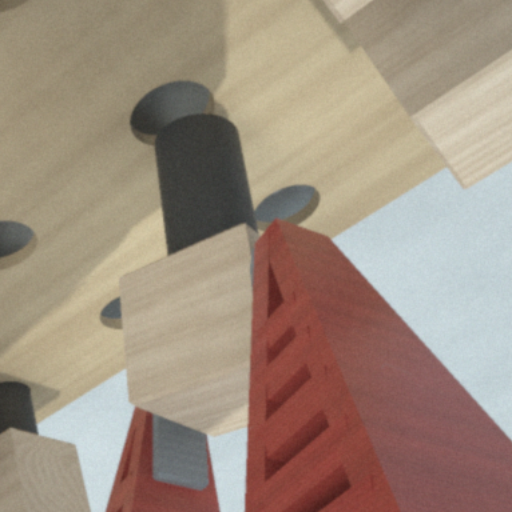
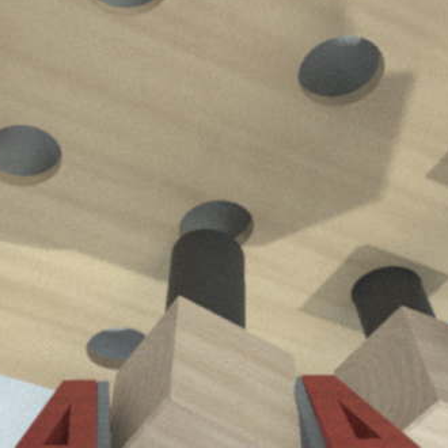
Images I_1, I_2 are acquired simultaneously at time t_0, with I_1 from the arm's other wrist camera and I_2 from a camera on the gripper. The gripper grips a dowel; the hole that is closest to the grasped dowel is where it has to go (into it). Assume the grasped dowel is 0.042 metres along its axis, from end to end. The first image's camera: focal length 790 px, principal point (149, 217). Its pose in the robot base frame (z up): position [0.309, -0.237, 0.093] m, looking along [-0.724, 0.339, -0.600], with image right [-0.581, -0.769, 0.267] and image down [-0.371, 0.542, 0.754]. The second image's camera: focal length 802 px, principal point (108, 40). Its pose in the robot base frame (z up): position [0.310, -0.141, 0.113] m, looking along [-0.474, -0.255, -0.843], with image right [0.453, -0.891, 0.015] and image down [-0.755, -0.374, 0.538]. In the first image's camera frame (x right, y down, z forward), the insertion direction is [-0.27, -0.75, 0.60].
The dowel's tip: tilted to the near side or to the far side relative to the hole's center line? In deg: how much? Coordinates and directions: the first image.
Near side, 2°

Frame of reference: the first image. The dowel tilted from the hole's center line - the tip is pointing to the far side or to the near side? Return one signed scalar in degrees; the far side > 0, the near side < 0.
-2

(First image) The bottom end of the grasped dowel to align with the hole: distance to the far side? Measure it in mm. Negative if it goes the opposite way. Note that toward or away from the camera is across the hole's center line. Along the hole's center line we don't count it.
-4

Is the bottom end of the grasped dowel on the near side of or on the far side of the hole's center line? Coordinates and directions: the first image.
Far side

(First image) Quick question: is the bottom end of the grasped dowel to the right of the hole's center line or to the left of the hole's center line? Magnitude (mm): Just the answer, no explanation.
Right, 2 mm

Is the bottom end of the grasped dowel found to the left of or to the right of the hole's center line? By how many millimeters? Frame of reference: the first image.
Right, 2 mm

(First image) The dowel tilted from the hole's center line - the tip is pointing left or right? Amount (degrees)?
Right, 11°
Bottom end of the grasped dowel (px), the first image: (196, 141)
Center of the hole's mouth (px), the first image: (172, 114)
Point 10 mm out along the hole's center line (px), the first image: (192, 161)
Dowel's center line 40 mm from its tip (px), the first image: (236, 389)
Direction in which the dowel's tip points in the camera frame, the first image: [-0.09, -0.83, 0.55]
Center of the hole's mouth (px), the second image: (216, 227)
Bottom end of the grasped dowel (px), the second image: (207, 258)
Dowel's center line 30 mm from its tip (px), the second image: (200, 397)
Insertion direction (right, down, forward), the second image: [-0.02, -0.54, 0.84]
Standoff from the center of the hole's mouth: 3 mm
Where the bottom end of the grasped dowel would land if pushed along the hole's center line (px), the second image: (205, 244)
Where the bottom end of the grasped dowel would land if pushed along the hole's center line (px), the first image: (190, 126)

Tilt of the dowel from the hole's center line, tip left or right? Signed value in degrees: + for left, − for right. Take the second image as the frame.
-8

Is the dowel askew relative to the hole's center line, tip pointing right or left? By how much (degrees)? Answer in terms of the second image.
Right, 8°
